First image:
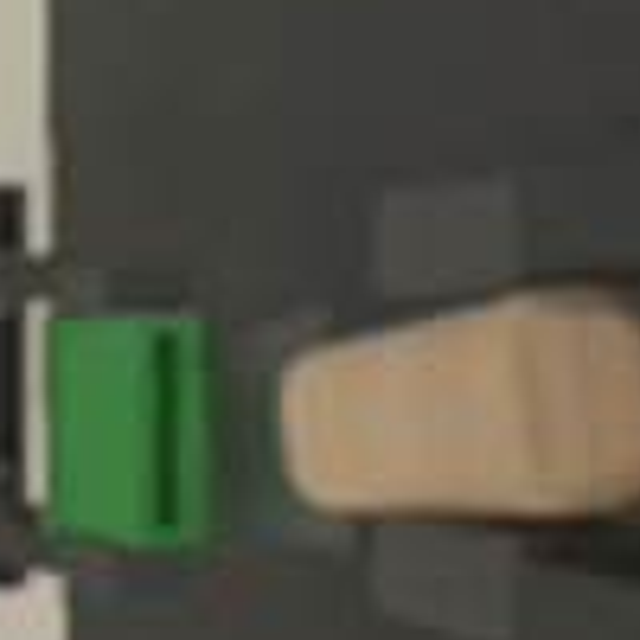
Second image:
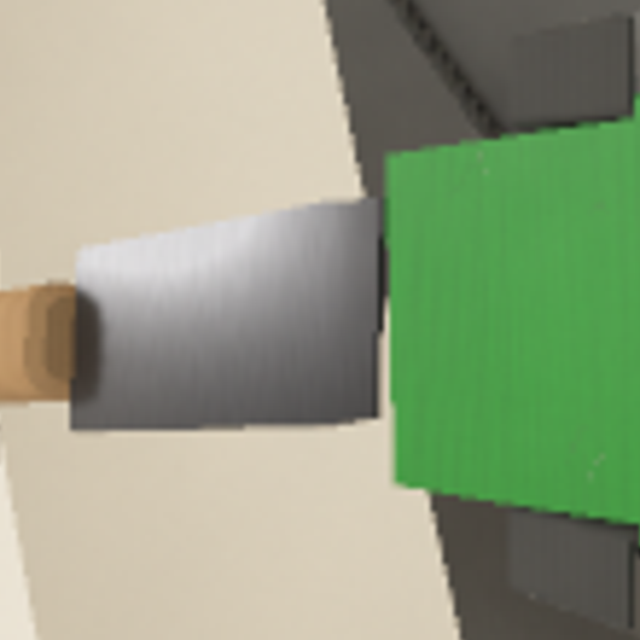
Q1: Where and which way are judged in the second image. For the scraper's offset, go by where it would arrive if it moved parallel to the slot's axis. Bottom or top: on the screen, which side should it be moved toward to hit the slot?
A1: bottom
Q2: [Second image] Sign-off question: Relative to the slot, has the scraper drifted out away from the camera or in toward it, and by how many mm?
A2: Out away from the camera, 2 mm
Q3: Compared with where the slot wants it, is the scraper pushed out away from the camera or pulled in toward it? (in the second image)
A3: Pushed out
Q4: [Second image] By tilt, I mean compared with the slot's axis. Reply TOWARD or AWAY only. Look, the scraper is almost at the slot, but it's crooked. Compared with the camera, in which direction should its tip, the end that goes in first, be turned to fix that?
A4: TOWARD
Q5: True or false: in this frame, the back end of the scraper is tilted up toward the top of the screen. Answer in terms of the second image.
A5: False
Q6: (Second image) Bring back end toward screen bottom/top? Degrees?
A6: Toward screen top, 3.9°
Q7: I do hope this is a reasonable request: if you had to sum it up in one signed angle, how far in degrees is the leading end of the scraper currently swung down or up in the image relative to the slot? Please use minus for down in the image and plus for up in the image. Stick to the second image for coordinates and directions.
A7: +3.9°
